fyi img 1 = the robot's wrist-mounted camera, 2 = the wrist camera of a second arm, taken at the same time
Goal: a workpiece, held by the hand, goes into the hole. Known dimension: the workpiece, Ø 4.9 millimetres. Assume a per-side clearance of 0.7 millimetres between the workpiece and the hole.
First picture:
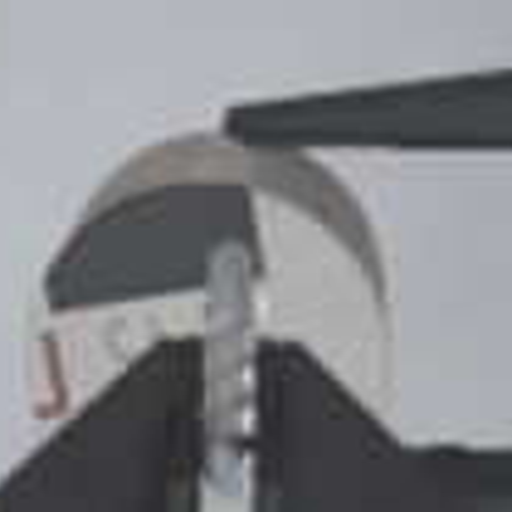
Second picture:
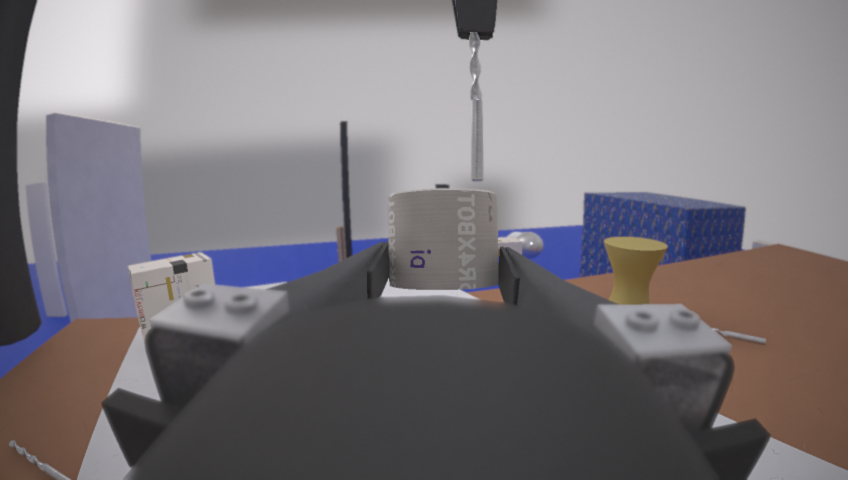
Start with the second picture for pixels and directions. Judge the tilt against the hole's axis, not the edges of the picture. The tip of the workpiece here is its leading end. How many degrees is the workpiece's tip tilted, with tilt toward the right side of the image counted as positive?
-2°
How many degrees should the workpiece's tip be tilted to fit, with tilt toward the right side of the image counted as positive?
2°
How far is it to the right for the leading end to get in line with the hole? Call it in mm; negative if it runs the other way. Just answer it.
-7.9
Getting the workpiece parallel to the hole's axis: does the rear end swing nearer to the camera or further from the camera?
further
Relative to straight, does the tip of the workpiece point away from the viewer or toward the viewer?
away
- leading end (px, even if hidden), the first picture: (231, 261)
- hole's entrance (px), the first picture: (229, 316)
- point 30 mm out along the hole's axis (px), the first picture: (213, 395)
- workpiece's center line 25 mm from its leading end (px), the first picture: (230, 316)
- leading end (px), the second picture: (477, 180)
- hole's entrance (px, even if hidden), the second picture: (457, 194)
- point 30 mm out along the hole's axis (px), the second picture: (455, 121)
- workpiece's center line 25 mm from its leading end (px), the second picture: (476, 119)
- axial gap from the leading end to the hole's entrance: 5.3 mm
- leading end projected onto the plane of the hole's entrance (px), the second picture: (477, 194)
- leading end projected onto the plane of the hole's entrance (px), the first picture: (234, 250)
